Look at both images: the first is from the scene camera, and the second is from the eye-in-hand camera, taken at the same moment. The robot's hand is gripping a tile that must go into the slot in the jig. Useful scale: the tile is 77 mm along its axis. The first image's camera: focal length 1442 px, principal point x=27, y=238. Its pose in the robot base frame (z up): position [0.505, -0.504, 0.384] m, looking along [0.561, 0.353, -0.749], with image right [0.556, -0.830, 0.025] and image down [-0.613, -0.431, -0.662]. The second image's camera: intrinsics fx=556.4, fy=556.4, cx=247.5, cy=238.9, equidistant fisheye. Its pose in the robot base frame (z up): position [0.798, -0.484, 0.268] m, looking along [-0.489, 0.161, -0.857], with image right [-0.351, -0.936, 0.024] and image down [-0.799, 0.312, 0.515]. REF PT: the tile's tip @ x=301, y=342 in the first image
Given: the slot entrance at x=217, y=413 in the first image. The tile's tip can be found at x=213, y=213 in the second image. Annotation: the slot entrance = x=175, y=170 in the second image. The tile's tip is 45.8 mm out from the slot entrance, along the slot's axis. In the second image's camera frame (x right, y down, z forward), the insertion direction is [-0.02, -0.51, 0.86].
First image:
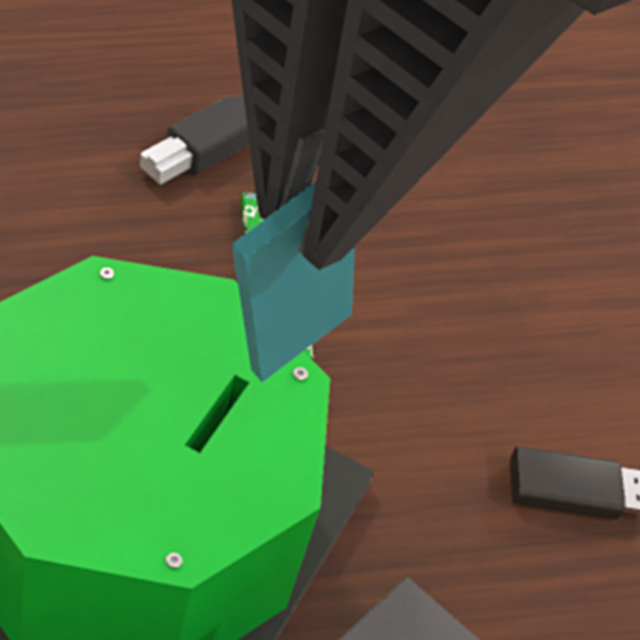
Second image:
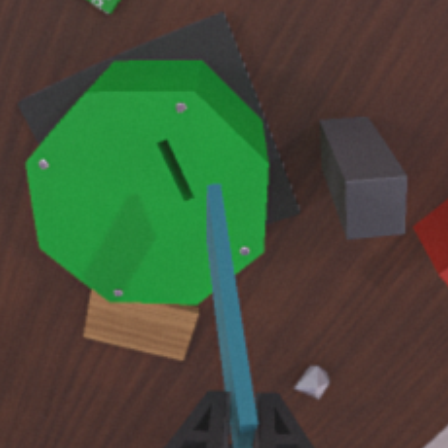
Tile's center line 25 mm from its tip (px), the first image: x=299, y=305
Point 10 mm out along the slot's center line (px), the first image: x=222, y=391
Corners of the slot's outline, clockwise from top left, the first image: x=234, y=374, x=250, y=382, x=199, y=453, x=184, y=445
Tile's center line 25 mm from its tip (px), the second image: x=221, y=276
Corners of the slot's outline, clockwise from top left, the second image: x=156, y=143, x=167, y=138, x=194, y=197, x=184, y=201
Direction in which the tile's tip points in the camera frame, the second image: [-0.14, -0.77, 0.62]
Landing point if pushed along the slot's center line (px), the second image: x=216, y=159
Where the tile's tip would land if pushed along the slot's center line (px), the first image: x=272, y=447

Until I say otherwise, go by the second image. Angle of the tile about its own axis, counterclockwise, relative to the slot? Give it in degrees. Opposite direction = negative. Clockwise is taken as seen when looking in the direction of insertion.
-22

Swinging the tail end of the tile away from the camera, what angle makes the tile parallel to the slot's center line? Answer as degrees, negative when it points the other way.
-19

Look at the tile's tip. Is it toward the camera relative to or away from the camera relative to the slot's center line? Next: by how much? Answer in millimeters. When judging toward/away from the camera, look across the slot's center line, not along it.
7.7 mm toward

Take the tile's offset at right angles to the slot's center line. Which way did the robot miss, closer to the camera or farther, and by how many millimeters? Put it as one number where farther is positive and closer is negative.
-7.7 mm

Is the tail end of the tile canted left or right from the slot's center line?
Right

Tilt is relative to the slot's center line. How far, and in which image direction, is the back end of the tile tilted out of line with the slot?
10° to the right

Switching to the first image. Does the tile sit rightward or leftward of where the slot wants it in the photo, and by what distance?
Rightward, 16.1 mm

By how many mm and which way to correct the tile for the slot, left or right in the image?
16.1 mm left
